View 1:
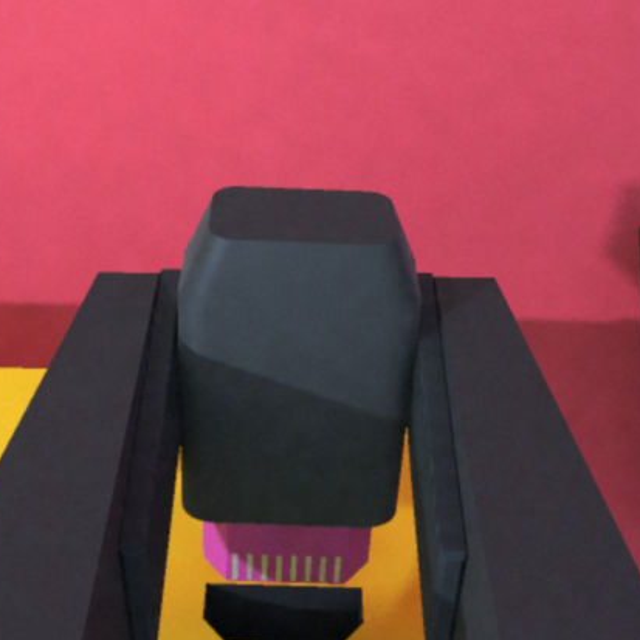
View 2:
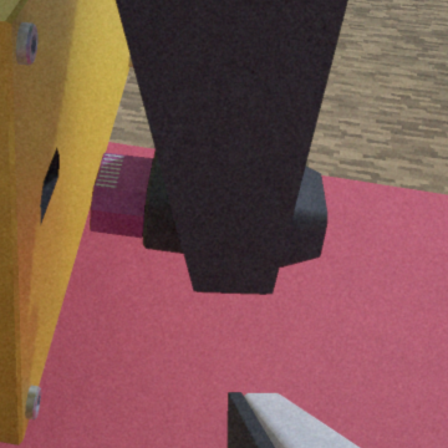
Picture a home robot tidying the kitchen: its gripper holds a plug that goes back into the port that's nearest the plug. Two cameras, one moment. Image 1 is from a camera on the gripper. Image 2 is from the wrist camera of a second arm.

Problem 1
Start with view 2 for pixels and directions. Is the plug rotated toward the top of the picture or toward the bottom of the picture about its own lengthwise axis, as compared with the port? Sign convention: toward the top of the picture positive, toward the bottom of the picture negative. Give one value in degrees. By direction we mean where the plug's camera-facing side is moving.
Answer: 0

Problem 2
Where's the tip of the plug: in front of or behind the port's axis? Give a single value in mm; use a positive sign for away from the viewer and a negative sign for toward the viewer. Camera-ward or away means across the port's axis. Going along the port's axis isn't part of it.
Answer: -0.1

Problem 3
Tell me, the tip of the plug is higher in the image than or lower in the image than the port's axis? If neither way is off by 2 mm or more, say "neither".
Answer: neither

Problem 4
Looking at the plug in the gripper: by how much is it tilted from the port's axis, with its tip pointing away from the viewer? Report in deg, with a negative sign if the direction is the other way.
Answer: 0

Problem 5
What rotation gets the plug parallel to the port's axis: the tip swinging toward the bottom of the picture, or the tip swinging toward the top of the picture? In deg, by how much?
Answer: 0°
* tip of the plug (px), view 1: x=285, y=555
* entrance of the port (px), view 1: x=283, y=614
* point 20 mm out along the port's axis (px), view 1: x=289, y=471
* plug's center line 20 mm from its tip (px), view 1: x=293, y=399
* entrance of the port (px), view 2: x=50, y=181
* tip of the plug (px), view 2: x=97, y=186
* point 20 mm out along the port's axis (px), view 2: x=157, y=194
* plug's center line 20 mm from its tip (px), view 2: x=207, y=200
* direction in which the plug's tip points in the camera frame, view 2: [-0.98, -0.10, 0.17]
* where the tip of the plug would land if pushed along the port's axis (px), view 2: x=50, y=181
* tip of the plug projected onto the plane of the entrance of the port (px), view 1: x=283, y=615
